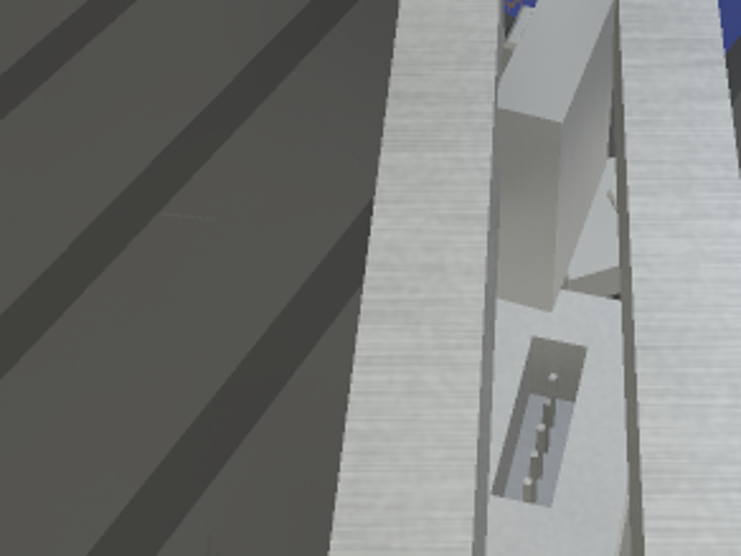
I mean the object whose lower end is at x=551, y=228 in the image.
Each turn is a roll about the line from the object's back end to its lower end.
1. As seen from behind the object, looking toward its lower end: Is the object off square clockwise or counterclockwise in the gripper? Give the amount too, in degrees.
16° clockwise
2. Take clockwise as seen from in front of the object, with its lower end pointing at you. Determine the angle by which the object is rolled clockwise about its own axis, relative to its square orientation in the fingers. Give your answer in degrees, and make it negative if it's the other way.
-16
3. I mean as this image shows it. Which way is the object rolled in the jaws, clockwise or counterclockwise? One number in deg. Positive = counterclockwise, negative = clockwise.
-16
